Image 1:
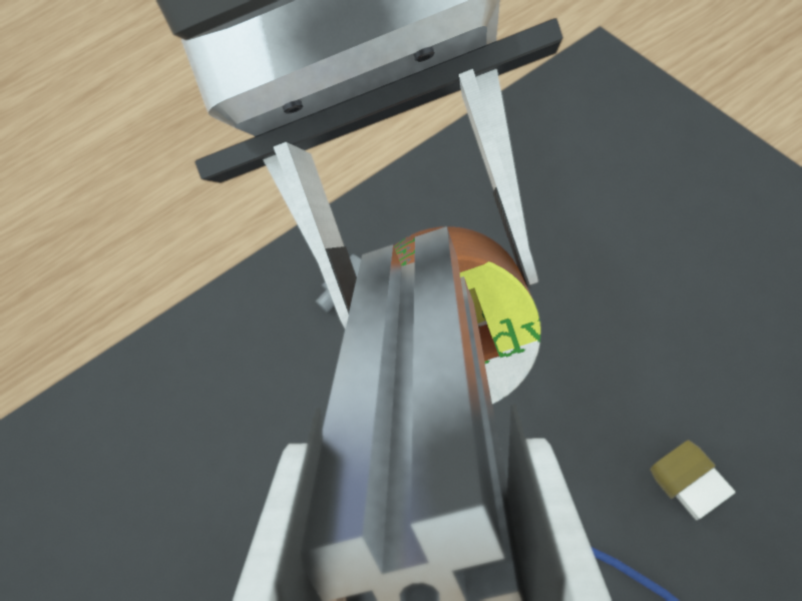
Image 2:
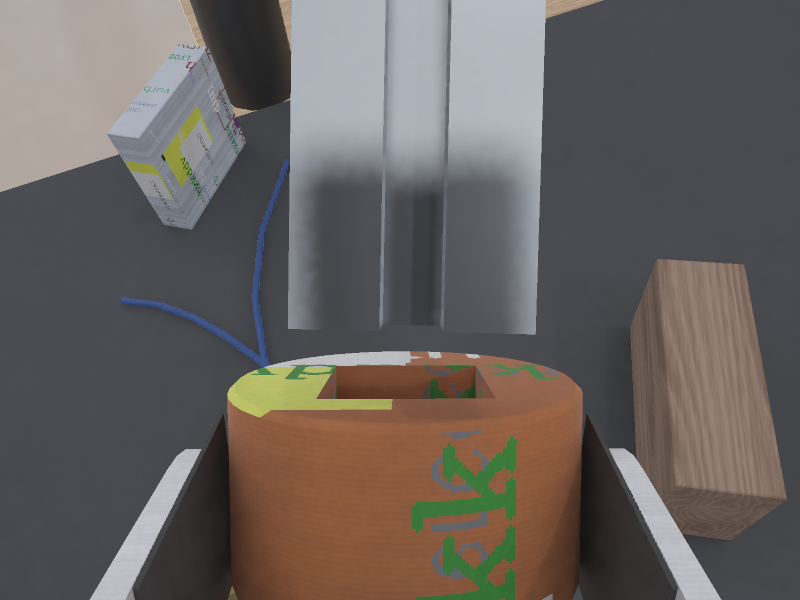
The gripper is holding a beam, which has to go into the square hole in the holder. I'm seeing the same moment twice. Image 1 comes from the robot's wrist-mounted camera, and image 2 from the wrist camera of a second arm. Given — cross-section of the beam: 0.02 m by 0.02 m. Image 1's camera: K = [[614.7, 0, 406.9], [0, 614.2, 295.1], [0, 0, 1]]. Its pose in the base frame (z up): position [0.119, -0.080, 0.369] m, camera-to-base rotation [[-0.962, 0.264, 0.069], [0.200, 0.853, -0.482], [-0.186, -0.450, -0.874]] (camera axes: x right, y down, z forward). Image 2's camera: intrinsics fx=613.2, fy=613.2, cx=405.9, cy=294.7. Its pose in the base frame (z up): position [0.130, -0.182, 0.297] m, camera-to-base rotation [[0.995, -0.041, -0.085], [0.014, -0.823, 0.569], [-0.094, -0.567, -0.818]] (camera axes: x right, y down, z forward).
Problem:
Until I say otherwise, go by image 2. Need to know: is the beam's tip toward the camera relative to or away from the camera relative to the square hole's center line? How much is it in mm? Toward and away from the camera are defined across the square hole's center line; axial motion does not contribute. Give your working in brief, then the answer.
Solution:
Image 2: leading end at (411, 320), square hole at (406, 380)
Image 1: leading end at (418, 279), square hole at (448, 335)
Let g be the gap along the axis, d the offset away from image 2's camera, and s the offset to the right in image 2
s ≈ 0.6 mm
In image 2 it looks 5.7 mm out along the axis: 0.98 g + 0.2 d = 5.7
In image 1 it looks -13.4 mm out along the axis: 0.46 g + 0.87 d + 0.19 s = -13.4
Solving: g = 10.1 mm, d = -20.9 mm
Final answer: toward, 20.9 mm

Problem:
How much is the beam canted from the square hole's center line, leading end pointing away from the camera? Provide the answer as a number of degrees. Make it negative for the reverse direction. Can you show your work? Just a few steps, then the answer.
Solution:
If it were straight, the beam would be seen about 84° from end-on
It's seen about 85° from end-on
Its tail end leans 85 - 84 = 1° away from the camera, so its leading end points toward the camera
Final answer: -1

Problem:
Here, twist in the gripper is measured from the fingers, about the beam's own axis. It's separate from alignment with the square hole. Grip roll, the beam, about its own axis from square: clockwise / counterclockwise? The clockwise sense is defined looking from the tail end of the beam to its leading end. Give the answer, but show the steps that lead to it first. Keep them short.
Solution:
Across its leading end, its midline runs from (308, 318) to (514, 323)
Square in the fingers, that would run from (318, 316) to (515, 326)
So it's rolled about 18° counterclockwise
Final answer: counterclockwise

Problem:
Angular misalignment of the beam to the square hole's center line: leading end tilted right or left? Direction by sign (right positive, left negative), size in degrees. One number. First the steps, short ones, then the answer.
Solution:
Leading end at (411, 320)
20 mm back along its center line: (416, 112)
If it were straight, that would be at (411, 110)
The difference has a component of 4.6 px right
At about 10.51 px/mm, that's 4.6 / 10.51 = 0.4 mm
Its tail end leans asin(0.4 / 20) = 1° that way, so its leading end points left
Final answer: -1
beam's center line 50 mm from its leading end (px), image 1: (419, 409)
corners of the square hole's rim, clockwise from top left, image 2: (336, 365), (475, 365), (496, 398), (316, 398)
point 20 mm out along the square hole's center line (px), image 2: (405, 228)
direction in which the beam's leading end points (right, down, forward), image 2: [-0.02, 1.00, 0.04]
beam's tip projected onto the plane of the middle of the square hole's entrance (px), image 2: (411, 424)
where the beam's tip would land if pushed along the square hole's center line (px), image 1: (418, 264)

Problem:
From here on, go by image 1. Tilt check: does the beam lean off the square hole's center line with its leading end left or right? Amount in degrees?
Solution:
right, 1°
